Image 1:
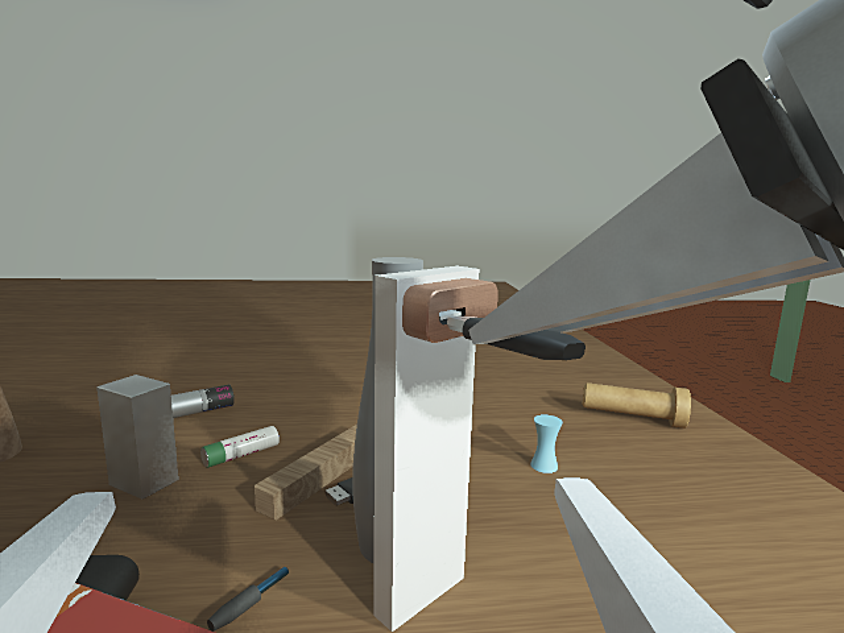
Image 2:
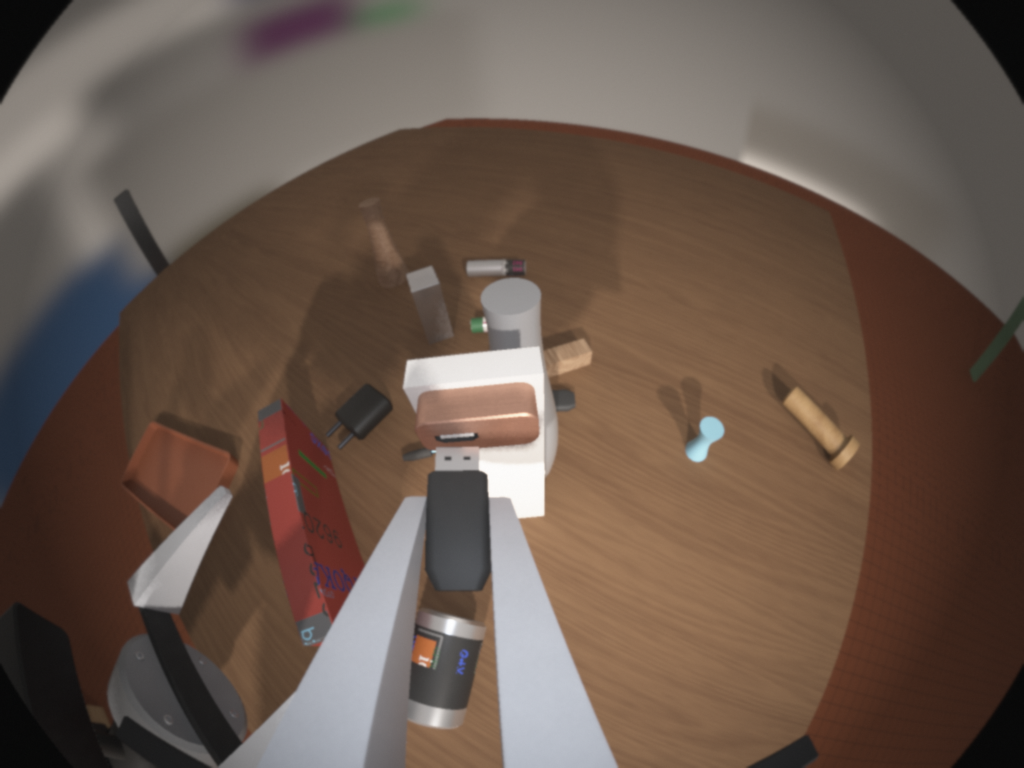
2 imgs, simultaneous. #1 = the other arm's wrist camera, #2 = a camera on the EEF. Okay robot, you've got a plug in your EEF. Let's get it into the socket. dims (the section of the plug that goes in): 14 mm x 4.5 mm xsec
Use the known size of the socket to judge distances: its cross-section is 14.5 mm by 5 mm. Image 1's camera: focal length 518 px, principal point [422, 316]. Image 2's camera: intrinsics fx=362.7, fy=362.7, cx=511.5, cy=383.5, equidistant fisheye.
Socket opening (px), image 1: [452, 316]
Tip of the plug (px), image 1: [459, 322]
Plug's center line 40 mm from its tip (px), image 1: [557, 347]
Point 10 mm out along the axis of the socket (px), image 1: [473, 321]
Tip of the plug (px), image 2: [458, 449]
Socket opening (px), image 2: [457, 438]
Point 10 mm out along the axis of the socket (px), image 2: [456, 465]
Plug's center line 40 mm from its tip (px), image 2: [458, 571]
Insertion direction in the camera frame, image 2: [-0.06, -0.78, 0.62]
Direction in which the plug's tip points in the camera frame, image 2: [-0.06, -0.78, 0.62]
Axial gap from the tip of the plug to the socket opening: 3 mm
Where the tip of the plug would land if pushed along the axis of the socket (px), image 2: [458, 440]
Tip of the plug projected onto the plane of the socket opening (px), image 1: [452, 320]

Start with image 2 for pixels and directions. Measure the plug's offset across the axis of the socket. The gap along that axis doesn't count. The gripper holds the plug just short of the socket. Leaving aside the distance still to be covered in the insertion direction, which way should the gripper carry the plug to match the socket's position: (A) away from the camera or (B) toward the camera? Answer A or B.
B

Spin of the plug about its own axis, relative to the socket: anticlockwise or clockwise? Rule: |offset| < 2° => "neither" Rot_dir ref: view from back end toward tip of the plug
Clockwise

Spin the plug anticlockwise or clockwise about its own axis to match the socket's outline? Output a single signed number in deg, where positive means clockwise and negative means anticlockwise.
-8

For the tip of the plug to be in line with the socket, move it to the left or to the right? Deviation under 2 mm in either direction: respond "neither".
neither

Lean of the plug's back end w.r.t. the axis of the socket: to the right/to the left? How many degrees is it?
0°

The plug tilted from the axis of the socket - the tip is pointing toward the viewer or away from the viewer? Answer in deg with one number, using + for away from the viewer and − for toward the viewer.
0
